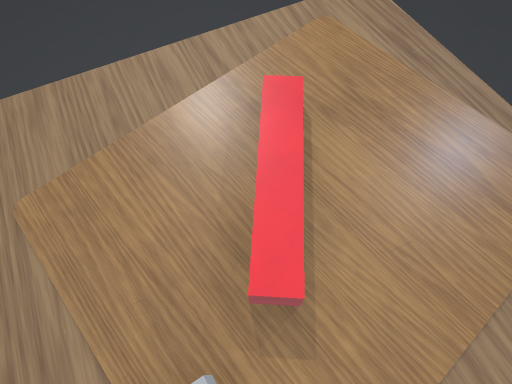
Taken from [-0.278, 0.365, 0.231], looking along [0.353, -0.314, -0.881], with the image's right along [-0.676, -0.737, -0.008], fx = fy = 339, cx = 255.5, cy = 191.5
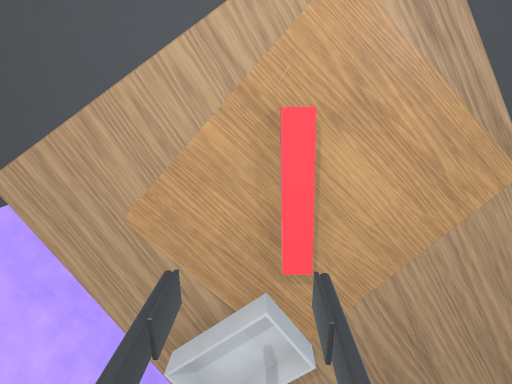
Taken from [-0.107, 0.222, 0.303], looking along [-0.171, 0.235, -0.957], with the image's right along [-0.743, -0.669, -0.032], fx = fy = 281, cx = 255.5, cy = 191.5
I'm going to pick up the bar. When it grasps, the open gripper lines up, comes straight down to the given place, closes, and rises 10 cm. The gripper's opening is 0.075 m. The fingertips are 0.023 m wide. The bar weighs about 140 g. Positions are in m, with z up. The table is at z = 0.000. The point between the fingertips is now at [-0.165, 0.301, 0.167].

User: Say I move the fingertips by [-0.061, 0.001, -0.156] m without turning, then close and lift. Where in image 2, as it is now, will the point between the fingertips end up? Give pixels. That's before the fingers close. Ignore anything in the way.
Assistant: [294, 235]

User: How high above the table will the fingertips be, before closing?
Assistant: 0.011 m

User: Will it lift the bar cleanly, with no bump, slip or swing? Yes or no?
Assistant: Yes
